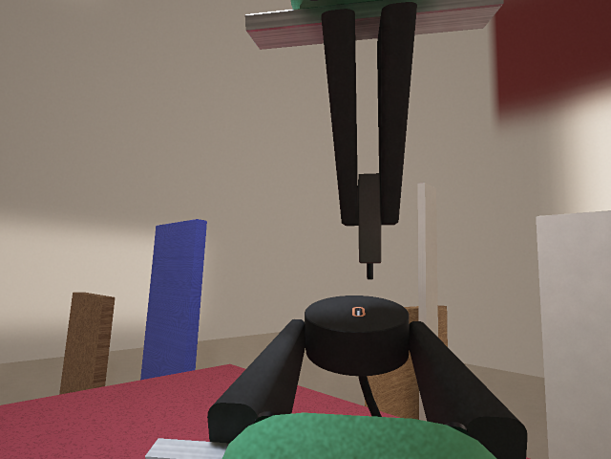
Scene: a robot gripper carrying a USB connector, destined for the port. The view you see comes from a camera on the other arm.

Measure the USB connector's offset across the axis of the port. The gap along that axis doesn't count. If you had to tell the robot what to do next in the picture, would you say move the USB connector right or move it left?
I'd say move it left.

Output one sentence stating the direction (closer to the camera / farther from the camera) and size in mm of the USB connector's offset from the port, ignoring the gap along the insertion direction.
The USB connector is 3 mm farther from the camera.
